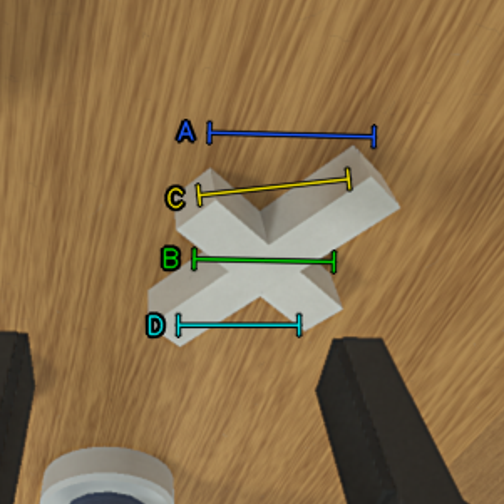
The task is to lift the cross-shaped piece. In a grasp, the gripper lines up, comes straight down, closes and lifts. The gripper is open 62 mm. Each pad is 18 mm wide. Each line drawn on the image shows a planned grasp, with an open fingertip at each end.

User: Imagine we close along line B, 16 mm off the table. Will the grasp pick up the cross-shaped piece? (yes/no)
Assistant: yes
